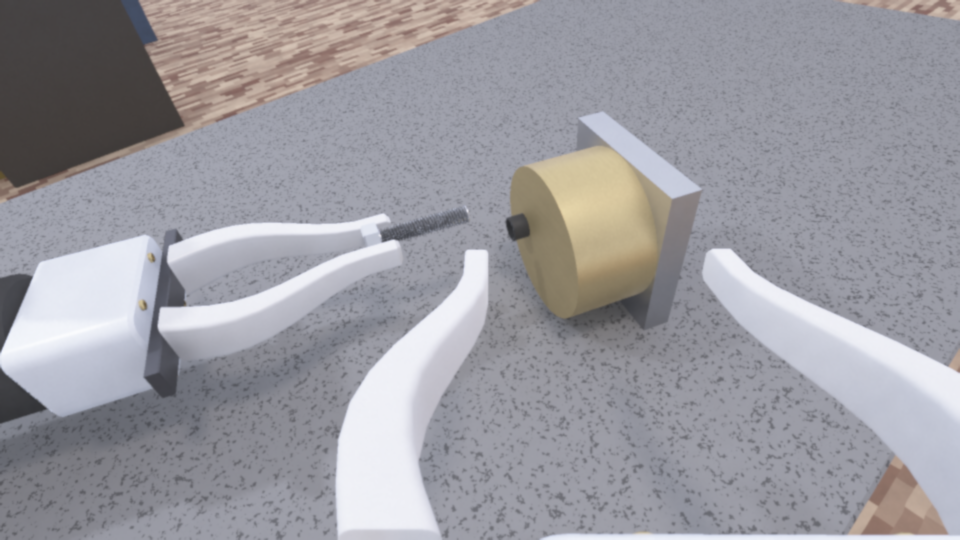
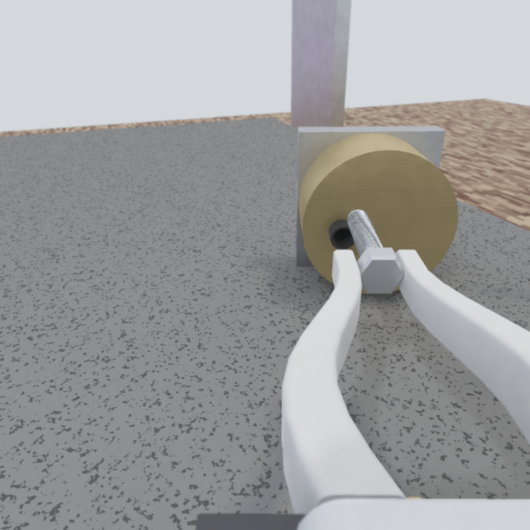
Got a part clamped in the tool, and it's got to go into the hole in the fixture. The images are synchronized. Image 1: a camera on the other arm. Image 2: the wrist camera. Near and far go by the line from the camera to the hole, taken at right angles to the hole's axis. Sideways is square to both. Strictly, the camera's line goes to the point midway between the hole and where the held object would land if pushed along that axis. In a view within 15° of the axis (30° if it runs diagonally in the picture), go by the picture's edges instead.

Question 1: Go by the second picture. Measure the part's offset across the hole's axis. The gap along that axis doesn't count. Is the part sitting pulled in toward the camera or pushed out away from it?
Pulled in toward the camera, 18.5 mm.
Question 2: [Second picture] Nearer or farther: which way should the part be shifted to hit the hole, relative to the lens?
Farther
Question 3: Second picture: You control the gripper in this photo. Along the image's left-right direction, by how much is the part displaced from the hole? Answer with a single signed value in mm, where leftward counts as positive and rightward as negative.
-9.7 mm
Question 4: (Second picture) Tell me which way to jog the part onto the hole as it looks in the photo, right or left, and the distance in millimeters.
Left, 9.7 millimeters
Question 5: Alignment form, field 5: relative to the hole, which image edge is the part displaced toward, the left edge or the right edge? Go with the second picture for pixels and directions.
Right edge
